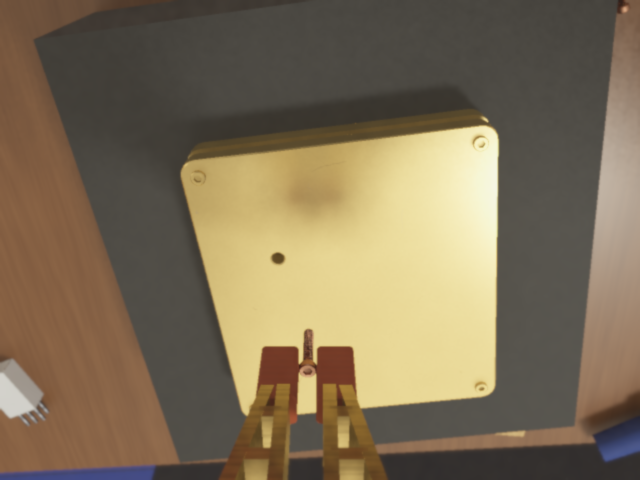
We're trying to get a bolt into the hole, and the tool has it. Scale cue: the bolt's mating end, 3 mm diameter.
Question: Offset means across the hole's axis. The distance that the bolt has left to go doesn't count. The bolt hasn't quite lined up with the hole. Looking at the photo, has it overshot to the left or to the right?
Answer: It has overshot to the right.

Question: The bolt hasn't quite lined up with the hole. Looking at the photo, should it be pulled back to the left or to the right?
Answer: It should be pulled back to the left.

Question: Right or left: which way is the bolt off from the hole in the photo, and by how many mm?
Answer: Right, 11 mm

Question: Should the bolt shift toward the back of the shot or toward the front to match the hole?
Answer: Toward the front
